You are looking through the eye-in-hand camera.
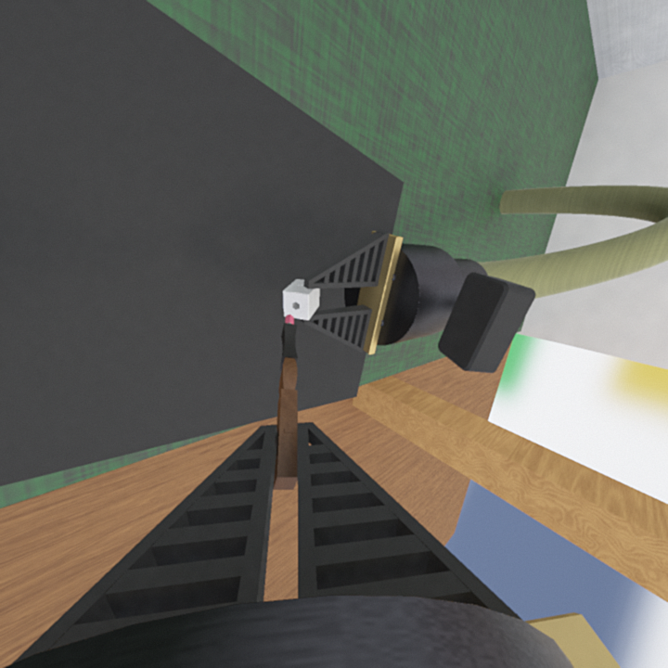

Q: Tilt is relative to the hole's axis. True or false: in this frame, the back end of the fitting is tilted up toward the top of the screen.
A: False

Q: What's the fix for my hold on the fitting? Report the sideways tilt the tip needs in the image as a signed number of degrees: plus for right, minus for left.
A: 19°

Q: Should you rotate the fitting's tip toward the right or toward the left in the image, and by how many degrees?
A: Toward the right, 19°

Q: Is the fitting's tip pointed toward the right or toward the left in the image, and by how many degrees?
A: Toward the left, 19°

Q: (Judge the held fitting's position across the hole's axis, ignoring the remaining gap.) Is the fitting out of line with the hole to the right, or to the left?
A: right
